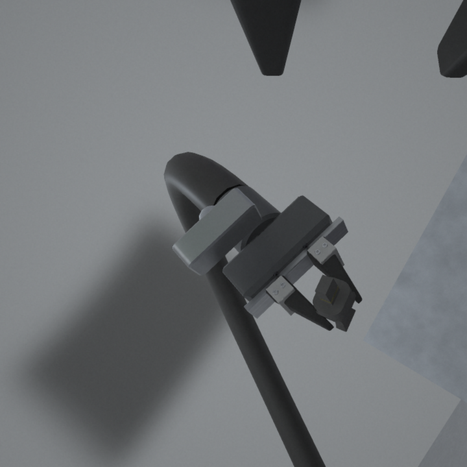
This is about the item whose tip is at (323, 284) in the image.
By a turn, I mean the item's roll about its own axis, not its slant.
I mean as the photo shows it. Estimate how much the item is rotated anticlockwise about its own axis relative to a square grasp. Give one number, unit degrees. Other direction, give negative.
22
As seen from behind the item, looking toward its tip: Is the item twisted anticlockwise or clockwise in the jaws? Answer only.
clockwise
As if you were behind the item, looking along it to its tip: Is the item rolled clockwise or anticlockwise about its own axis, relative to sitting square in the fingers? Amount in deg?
clockwise, 22 degrees
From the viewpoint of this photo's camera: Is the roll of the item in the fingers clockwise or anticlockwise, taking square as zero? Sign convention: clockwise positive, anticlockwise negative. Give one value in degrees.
-22
